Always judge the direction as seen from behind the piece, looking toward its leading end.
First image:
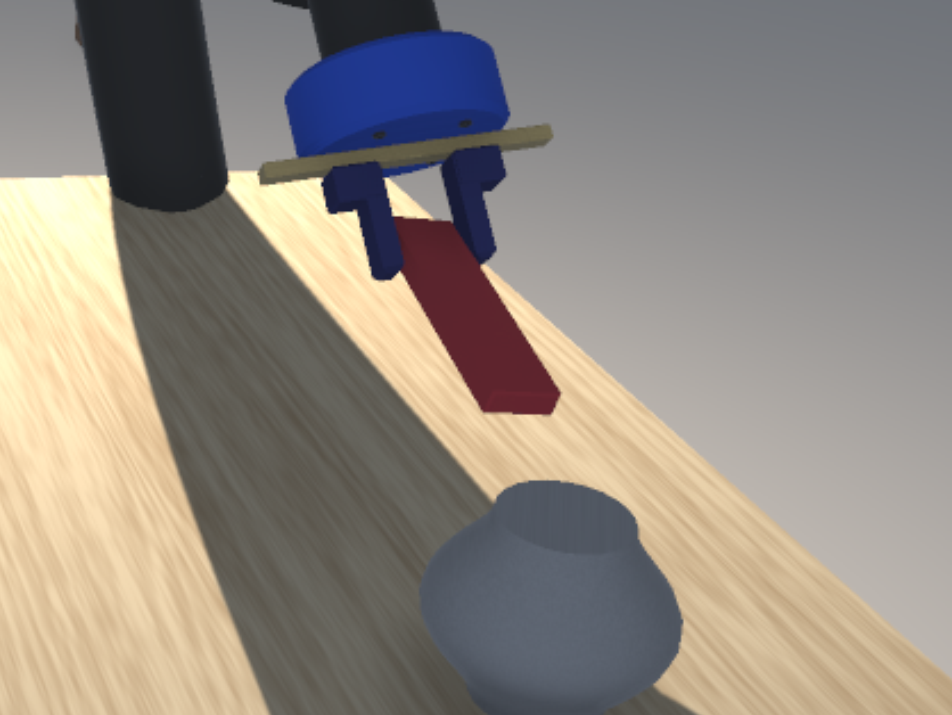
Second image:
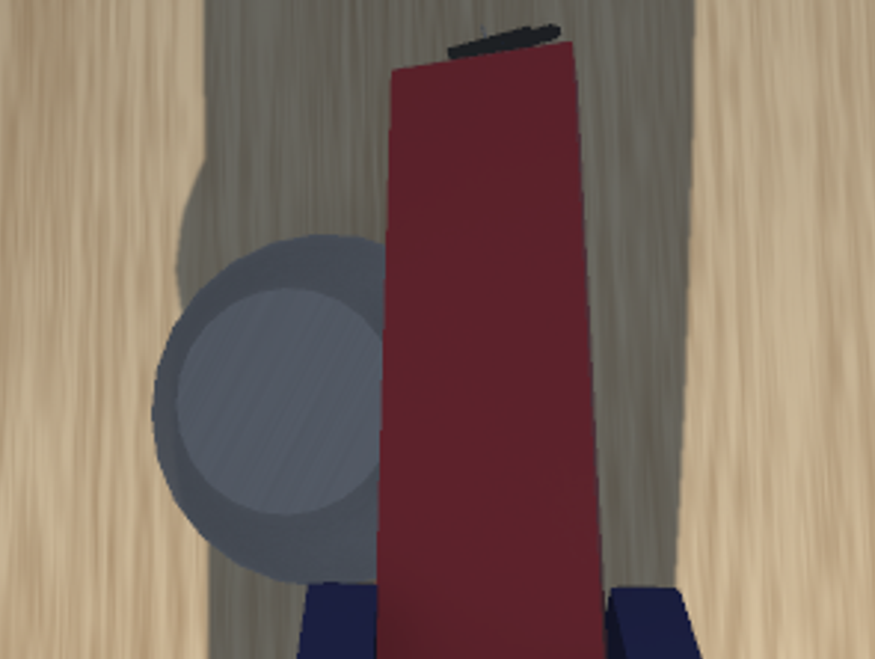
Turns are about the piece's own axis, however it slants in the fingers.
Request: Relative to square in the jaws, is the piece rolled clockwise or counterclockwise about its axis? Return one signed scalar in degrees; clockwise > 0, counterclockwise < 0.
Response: -15
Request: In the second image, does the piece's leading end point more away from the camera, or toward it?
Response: Away
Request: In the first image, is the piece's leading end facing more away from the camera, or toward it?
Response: Toward
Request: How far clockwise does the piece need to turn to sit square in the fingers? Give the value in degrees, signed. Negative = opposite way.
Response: 15
